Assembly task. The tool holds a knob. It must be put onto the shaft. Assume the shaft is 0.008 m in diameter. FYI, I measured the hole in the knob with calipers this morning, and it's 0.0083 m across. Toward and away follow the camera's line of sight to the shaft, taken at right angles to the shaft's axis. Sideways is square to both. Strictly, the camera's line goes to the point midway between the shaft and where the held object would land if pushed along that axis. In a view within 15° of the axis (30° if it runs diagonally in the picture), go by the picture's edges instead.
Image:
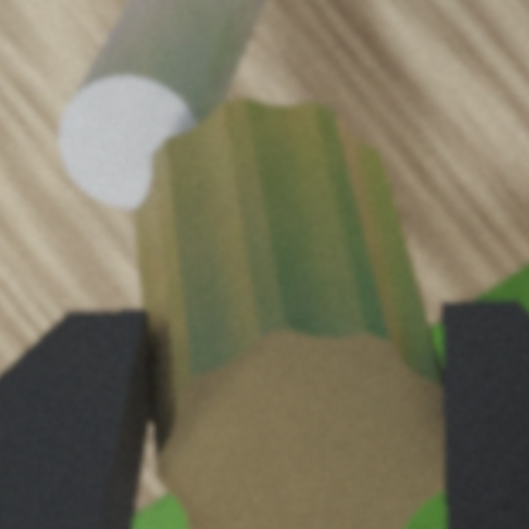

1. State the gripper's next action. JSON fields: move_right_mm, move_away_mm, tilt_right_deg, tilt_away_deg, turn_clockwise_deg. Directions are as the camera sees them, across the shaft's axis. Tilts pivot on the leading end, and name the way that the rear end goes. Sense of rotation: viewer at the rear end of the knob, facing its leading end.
{"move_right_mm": -8.2, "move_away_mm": 0.3, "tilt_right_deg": -14, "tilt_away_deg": -2, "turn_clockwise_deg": 0}
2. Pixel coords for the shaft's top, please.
(129, 143)
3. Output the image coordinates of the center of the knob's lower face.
(263, 206)
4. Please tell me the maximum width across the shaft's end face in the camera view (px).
144 px
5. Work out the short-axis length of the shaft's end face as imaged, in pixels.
129 px
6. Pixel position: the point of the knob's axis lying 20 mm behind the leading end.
(301, 417)
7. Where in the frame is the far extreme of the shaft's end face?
(106, 203)
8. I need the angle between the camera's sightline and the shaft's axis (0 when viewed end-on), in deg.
25°
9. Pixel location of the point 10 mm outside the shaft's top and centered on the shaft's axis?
(94, 215)
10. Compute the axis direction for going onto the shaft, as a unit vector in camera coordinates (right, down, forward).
[0.05, -0.40, 0.91]
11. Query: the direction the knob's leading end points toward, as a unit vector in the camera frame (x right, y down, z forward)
[-0.17, -0.51, 0.84]
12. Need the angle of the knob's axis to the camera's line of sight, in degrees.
31°
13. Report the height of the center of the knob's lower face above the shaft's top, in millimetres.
1.8 mm
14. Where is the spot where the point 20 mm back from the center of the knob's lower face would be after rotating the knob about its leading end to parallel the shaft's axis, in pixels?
(208, 373)
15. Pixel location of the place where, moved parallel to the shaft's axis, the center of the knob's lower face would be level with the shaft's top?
(268, 193)
